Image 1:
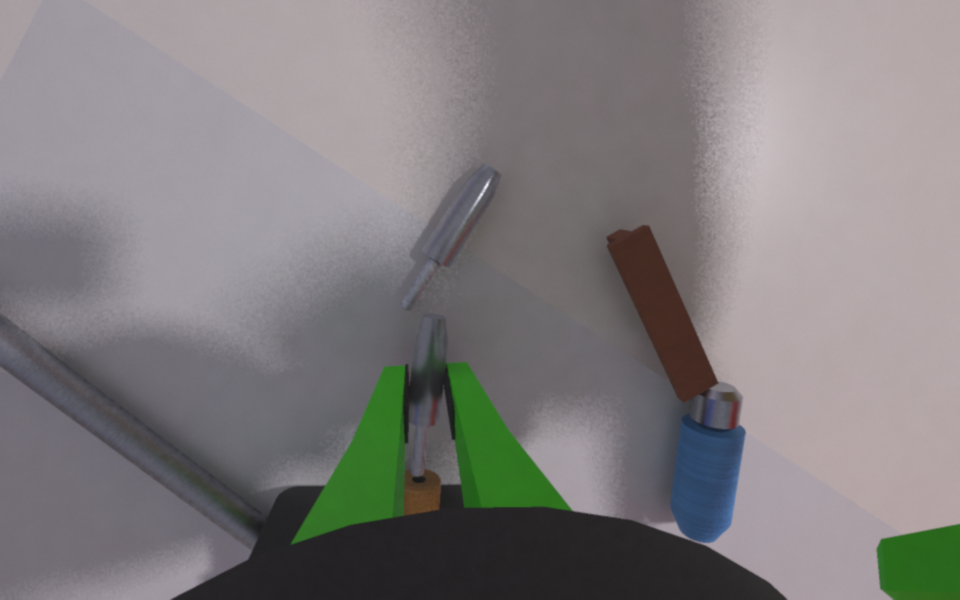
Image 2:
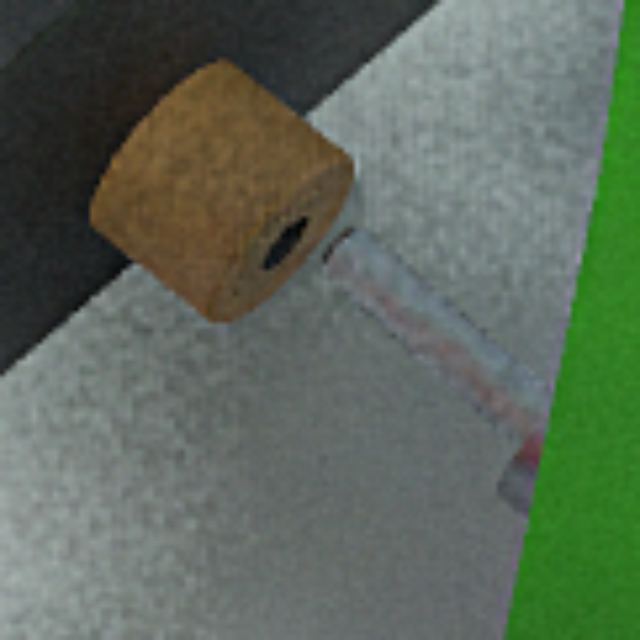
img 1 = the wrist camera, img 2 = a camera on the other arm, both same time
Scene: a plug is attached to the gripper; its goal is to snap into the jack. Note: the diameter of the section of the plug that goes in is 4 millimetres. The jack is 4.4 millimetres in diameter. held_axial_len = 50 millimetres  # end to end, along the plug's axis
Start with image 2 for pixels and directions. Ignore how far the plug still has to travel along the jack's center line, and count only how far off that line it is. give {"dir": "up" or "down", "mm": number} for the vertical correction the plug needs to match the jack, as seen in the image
{"dir": "down", "mm": 2}

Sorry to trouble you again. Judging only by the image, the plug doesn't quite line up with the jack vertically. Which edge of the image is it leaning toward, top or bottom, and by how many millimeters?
Top, 2 mm

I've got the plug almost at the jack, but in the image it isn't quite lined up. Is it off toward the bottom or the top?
top

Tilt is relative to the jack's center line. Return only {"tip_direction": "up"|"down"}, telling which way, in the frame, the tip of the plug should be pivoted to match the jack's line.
{"tip_direction": "down"}

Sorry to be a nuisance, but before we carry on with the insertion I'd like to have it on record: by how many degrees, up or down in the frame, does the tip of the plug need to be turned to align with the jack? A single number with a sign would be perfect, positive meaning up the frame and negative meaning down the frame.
-2.9°

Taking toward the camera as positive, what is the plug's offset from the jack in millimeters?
2 mm

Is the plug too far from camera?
No

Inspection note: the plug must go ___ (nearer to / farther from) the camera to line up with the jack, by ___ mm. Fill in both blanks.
Farther from, 2 mm
